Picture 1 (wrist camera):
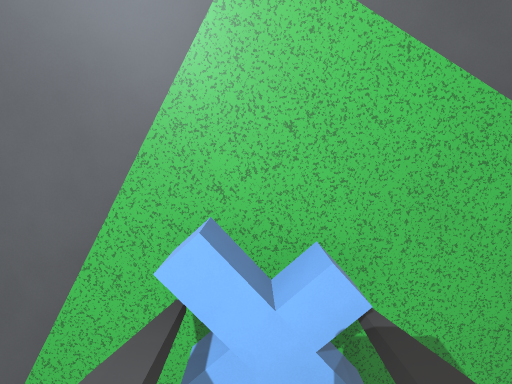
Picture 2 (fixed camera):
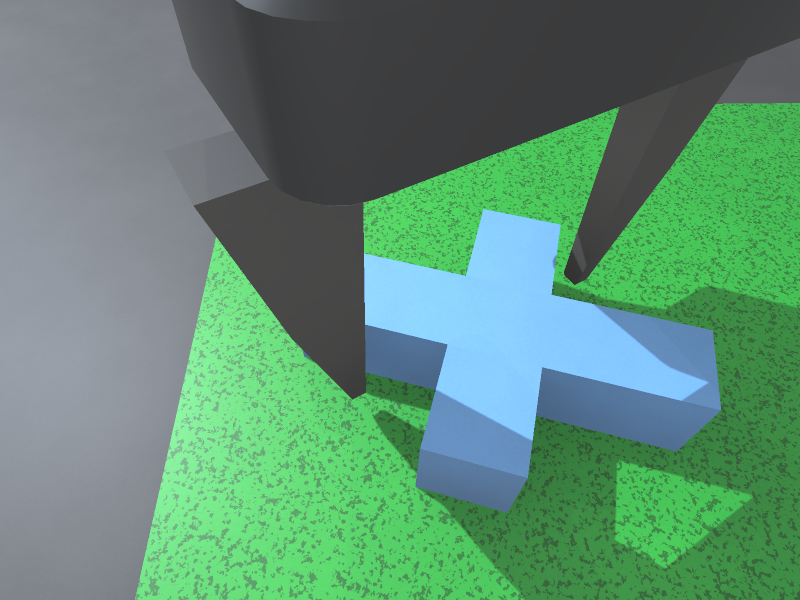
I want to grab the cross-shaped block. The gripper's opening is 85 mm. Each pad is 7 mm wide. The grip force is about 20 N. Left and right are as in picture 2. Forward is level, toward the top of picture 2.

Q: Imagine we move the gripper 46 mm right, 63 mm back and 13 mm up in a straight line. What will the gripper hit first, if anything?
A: The cross-shaped block
